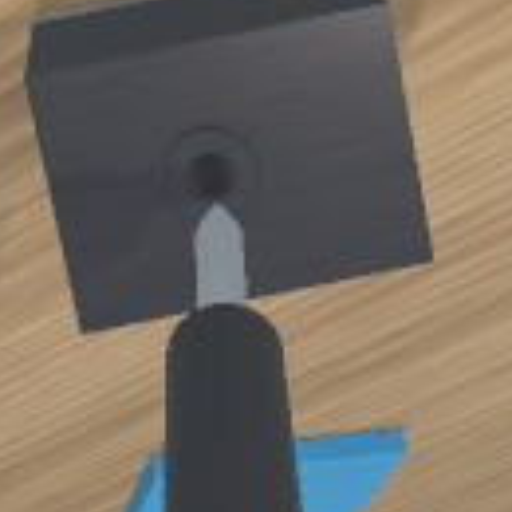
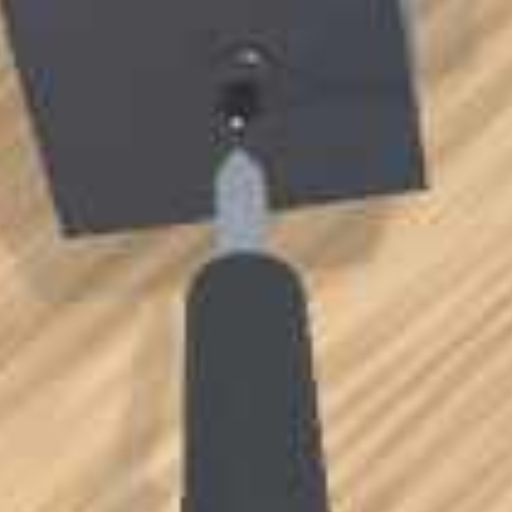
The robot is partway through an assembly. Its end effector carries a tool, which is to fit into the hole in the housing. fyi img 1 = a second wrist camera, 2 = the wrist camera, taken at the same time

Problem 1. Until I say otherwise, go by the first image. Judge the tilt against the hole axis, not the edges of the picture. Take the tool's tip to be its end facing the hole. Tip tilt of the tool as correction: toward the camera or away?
As correction, the tip should be tilted 5° away from the camera.
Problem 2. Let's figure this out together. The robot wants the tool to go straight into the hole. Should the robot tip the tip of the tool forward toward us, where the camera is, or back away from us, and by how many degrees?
Back away from us, 5 degrees.
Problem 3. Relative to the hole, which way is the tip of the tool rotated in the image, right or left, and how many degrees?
Right, 4 degrees
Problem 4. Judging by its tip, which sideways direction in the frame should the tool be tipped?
Left
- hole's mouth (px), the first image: (210, 177)
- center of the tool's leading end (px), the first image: (217, 206)
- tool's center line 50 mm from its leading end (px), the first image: (227, 419)
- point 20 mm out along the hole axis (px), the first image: (222, 226)
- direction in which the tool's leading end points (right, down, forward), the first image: [0.00, -0.28, 0.96]
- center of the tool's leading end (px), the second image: (238, 151)
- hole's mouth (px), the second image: (241, 102)
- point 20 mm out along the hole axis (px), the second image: (235, 183)
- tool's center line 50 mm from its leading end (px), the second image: (248, 366)
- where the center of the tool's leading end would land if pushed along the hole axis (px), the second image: (241, 102)
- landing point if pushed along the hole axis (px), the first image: (210, 177)
